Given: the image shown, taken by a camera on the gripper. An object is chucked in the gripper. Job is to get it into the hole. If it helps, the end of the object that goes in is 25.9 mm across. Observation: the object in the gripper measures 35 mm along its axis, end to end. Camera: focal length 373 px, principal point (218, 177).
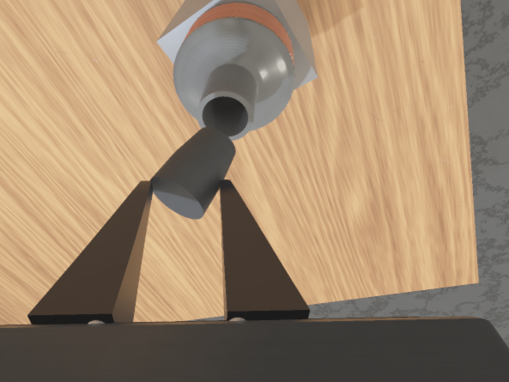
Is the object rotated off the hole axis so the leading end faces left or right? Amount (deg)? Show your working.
Leading end at (216, 143)
30 mm back along its center line: (182, 190)
If it were straight, that would be at (207, 184)
The difference has a component of 23.9 px left
At about 2.36 px/mm, that's 23.9 / 2.36 = 10.1 mm
Its back end leans asin(10.1 / 30) = 20° that way, so its leading end points right
Final answer: right, 20°

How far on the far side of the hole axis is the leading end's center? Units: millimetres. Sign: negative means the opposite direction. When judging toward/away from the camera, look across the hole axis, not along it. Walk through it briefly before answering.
Leading end at (216, 143), hole at (225, 117)
Gap along the axis ≈ 37.9 mm
Pushed straight in, it lands at (225, 104)
Its miss has a component of 12.6 px toward the camera
Scale that way ≈ 1.57 px/mm
Offset = 12.6 / 1.57 = 8.0 mm
Final answer: -8.0

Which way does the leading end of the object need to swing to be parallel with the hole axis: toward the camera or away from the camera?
away

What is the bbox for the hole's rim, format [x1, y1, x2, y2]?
[202, 96, 248, 136]
